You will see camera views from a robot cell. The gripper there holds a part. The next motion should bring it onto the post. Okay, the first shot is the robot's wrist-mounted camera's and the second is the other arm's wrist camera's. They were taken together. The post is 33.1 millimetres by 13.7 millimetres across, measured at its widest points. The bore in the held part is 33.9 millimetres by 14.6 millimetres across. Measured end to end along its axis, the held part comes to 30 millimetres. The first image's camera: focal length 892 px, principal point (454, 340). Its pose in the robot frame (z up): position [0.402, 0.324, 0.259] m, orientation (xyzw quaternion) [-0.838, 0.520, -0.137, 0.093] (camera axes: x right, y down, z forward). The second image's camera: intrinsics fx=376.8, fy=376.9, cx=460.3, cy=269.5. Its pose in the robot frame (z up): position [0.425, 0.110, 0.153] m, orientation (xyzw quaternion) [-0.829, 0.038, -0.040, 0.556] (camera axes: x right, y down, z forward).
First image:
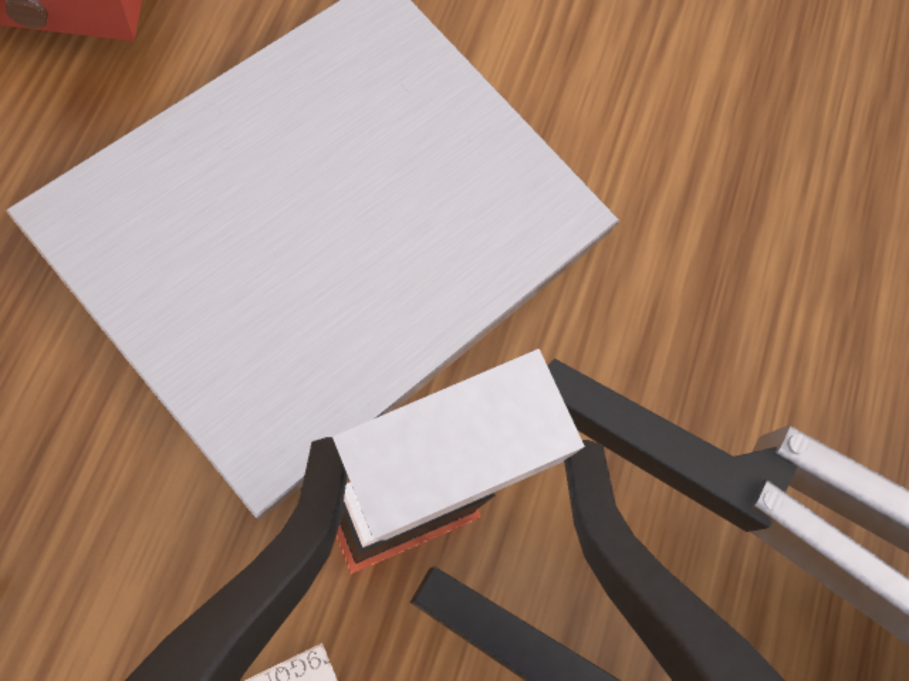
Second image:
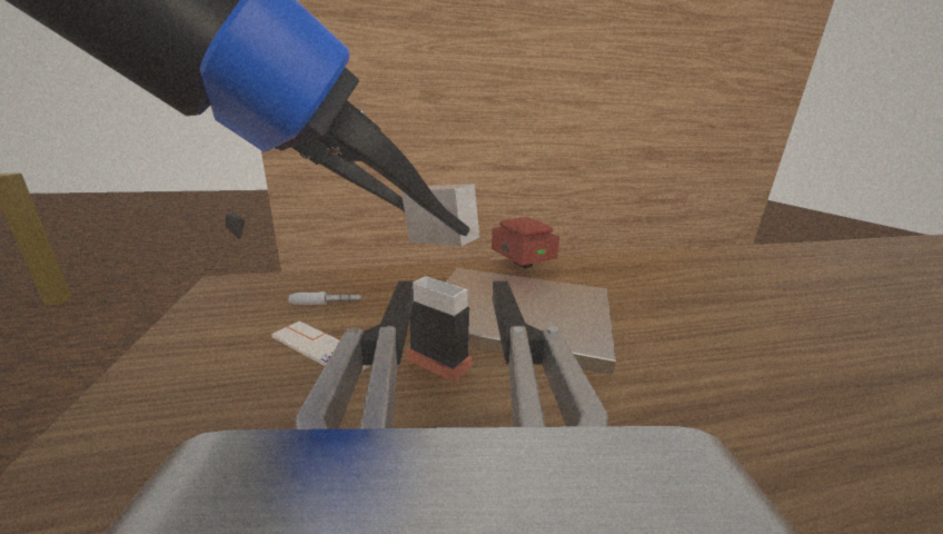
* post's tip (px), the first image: (421, 485)
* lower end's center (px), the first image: (456, 458)
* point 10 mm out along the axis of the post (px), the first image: (425, 479)
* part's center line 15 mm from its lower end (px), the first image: (457, 450)
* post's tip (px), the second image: (439, 286)
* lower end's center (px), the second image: (444, 240)
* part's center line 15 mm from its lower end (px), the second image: (440, 214)
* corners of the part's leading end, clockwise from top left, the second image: (409, 242), (429, 234), (479, 237), (461, 246)
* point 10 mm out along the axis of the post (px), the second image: (439, 271)
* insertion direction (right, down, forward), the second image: [-0.02, 0.93, 0.38]
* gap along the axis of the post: 30.3 mm
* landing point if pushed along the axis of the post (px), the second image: (443, 288)
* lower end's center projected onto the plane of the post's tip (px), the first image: (438, 481)
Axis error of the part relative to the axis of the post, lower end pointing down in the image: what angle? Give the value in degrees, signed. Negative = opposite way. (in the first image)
-5
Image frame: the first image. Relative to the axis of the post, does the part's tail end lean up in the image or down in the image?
down
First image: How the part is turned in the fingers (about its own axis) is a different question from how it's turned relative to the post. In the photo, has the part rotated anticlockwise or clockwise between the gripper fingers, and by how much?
It has rotated 24° anticlockwise between the fingers.
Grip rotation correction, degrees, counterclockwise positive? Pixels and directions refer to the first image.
-24°
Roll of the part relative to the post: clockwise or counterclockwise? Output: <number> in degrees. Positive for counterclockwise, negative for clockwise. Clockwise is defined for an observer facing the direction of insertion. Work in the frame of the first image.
0
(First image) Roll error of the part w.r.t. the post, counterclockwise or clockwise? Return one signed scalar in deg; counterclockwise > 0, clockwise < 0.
0
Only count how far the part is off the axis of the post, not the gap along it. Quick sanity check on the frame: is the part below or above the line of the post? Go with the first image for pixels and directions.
Above
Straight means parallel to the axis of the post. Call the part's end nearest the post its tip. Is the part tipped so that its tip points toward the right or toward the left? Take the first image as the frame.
Its tip points toward the right.
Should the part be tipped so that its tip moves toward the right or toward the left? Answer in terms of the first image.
Its tip should move toward the left.
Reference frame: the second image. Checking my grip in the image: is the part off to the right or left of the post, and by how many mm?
Right, 2.8 mm
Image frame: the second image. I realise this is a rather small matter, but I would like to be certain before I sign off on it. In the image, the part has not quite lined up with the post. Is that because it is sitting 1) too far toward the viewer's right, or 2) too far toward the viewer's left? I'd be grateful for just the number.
1
